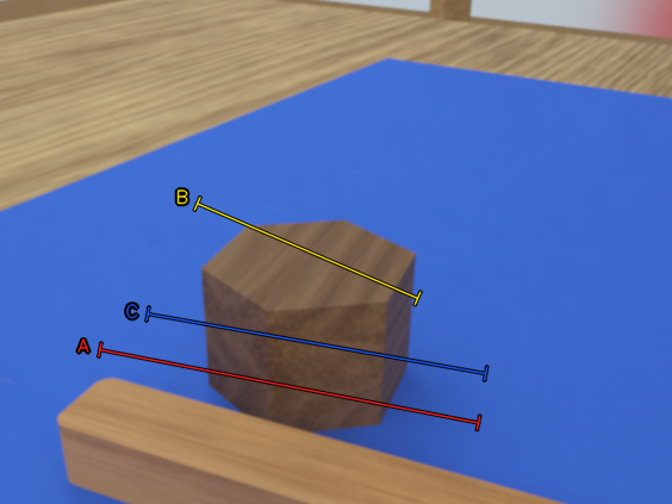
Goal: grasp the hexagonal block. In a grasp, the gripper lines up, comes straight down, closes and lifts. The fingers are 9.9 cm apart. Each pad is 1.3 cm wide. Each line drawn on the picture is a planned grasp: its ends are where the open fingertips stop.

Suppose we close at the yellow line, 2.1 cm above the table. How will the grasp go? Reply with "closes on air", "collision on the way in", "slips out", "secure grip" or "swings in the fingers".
collision on the way in
